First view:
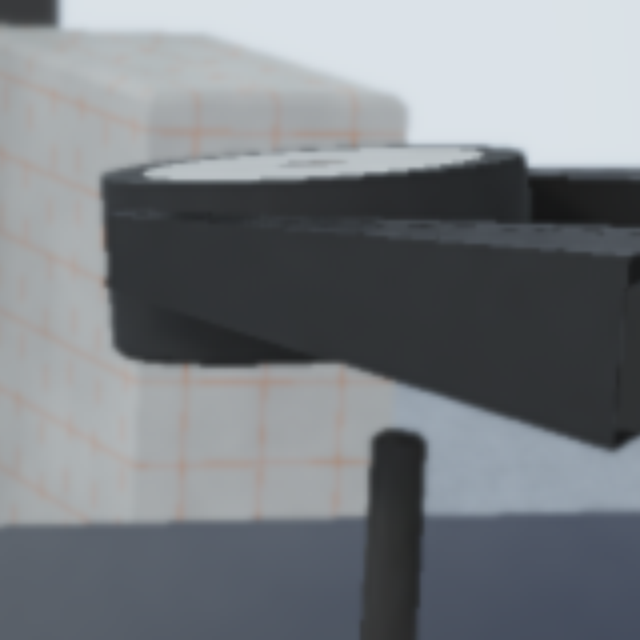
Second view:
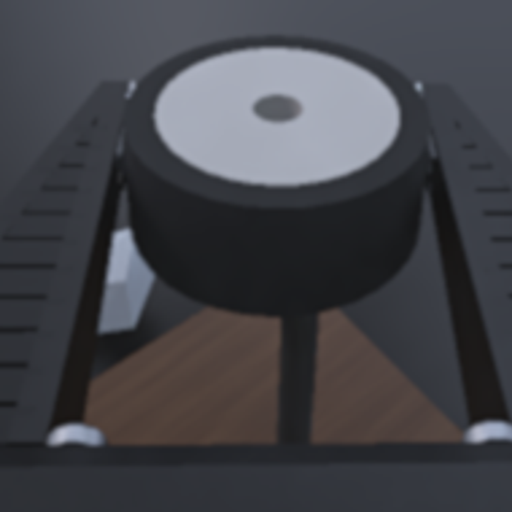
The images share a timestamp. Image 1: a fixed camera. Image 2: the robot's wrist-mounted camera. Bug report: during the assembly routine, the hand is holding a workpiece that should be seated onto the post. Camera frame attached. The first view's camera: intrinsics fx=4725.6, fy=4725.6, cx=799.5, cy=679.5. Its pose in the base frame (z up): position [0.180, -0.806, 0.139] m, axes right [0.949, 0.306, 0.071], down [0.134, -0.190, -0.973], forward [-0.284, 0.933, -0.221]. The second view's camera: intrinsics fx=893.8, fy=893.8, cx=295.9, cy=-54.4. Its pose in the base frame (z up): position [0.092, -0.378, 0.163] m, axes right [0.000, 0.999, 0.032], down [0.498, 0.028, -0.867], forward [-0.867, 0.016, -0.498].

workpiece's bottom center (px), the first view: (325, 340)
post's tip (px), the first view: (399, 431)
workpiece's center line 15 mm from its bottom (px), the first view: (315, 188)
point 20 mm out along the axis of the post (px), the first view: (410, 232)
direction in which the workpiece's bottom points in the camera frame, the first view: [0.05, 0.98, 0.19]
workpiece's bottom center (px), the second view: (275, 211)
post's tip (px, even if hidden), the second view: (301, 291)
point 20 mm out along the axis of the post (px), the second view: (306, 189)
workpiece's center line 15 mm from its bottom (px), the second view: (277, 123)
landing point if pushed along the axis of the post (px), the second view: (274, 254)
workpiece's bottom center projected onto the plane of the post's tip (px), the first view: (321, 429)

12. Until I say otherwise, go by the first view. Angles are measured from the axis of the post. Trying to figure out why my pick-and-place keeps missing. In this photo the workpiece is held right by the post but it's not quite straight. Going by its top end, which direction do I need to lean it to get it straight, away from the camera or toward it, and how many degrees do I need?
Toward the camera, 3°

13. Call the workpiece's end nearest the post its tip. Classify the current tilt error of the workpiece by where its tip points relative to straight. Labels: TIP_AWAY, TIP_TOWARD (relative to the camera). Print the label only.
TIP_TOWARD

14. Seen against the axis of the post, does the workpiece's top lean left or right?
left

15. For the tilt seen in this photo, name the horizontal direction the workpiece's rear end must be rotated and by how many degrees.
Right, 7°

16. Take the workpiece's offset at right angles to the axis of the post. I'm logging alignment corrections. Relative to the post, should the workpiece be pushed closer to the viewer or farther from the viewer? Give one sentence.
It should be pushed farther from the viewer.

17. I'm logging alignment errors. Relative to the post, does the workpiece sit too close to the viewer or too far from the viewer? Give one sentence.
It sits too close to the viewer.
